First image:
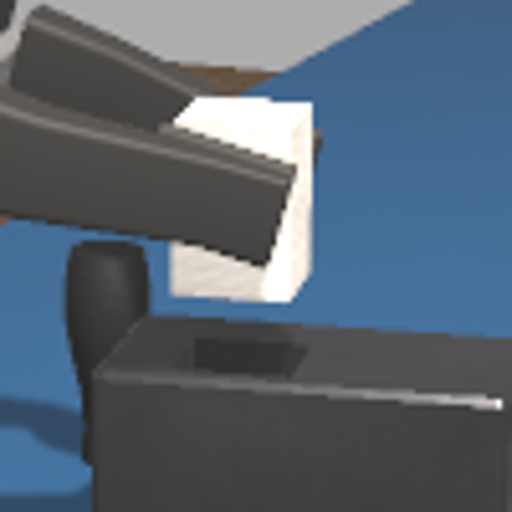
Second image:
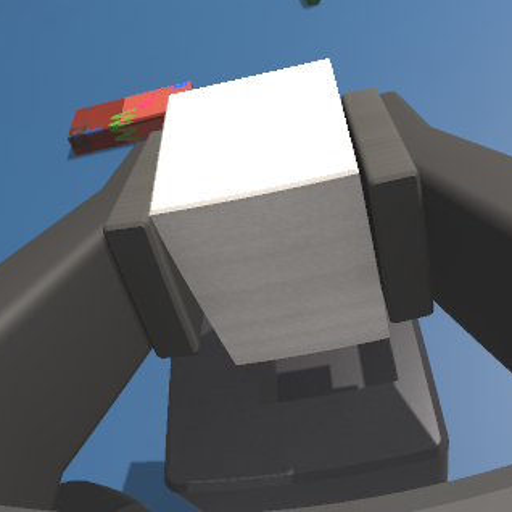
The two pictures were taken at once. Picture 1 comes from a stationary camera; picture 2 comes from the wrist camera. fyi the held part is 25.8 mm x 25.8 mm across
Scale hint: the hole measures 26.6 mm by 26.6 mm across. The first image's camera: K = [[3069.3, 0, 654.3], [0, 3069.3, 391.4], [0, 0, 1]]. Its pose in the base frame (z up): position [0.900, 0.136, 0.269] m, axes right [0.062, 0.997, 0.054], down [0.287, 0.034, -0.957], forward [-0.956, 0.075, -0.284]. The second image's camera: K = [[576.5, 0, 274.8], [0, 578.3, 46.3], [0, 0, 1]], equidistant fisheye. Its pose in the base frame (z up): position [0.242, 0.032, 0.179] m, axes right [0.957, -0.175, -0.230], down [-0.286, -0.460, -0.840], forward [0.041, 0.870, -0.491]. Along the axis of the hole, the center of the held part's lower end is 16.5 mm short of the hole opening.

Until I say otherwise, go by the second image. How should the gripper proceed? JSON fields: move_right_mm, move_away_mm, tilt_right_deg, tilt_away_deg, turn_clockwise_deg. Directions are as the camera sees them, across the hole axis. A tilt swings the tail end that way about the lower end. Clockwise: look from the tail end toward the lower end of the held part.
{"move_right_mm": -0.1, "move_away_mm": 0.4, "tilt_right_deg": 0, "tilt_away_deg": 0, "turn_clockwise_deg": 0}
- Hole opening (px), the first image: [242, 357]
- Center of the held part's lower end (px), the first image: [241, 285]
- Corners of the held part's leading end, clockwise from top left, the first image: [197, 268], [307, 275], [287, 303], [174, 295]
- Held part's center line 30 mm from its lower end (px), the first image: [244, 152]
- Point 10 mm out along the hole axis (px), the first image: [243, 314]
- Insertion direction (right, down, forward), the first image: [-0.05, 0.96, 0.28]
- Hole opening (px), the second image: [320, 336]
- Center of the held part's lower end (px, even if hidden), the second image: [305, 293]
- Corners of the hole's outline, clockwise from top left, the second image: [253, 296], [374, 272], [398, 380], [258, 405]
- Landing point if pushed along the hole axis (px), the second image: [321, 338]
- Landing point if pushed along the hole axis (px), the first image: [240, 357]
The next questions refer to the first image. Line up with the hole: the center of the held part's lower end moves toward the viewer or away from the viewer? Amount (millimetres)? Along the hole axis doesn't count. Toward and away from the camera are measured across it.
Away, 0.1 mm
